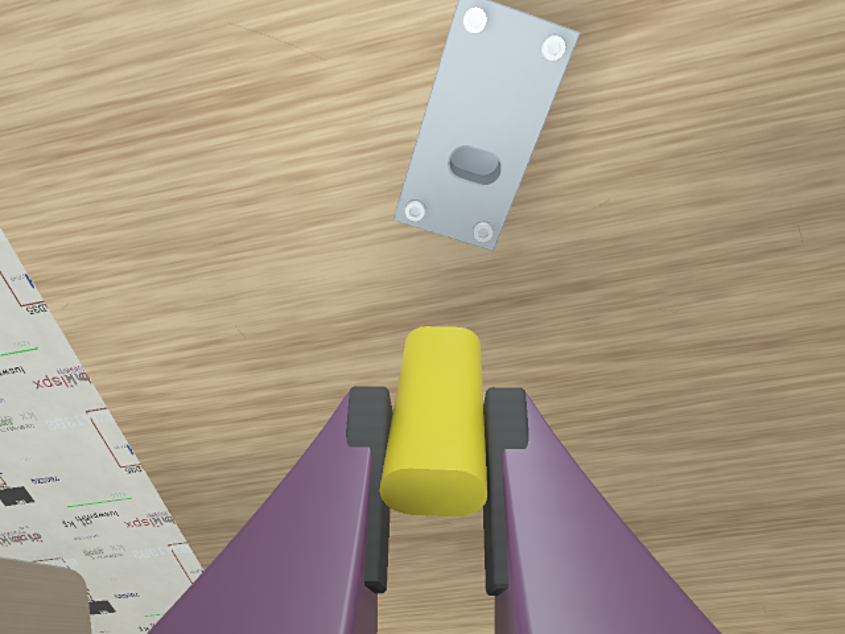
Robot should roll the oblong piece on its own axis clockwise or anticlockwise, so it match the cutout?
clockwise
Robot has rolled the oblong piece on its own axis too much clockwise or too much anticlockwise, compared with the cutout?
anticlockwise
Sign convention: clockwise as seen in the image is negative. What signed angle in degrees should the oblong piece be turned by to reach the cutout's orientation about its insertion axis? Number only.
-18
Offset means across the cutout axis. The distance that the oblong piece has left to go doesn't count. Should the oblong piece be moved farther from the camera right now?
No
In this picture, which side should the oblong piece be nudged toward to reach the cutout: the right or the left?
It should be nudged toward the right.
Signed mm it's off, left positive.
10 mm
